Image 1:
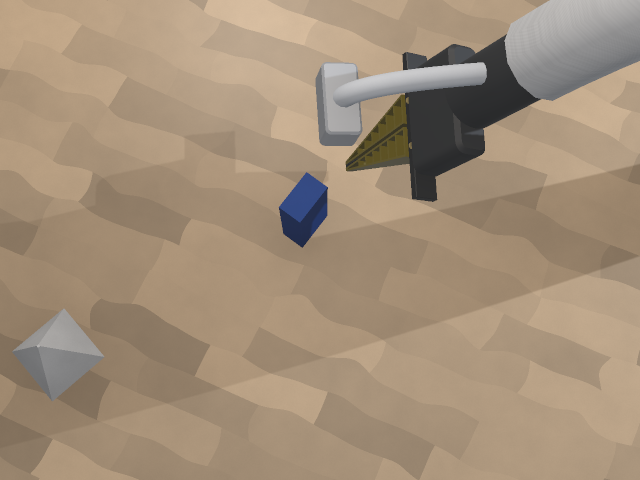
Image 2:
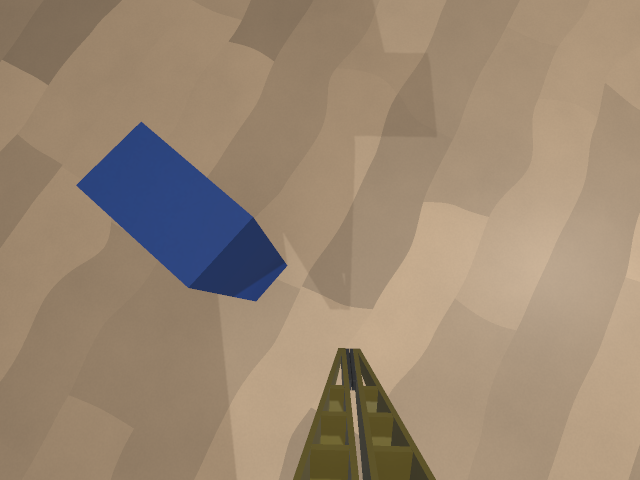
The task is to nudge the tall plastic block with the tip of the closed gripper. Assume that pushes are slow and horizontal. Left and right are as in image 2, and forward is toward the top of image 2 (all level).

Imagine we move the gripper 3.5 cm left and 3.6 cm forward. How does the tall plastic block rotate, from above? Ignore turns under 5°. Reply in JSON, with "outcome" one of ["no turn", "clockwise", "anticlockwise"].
{"outcome": "anticlockwise"}

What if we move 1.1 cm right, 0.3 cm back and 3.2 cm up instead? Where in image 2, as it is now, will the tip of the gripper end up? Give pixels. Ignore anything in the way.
(394, 375)

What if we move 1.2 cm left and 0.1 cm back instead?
(316, 356)

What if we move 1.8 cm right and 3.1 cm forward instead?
(395, 268)
